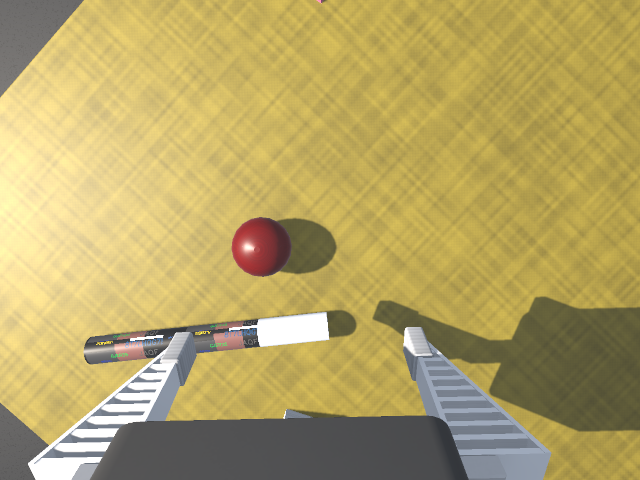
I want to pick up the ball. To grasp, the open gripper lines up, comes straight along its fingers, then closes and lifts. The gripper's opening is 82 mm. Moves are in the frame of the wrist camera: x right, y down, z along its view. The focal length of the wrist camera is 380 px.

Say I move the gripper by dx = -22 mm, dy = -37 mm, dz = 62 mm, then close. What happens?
It's held firmly, and lifts cleanly.
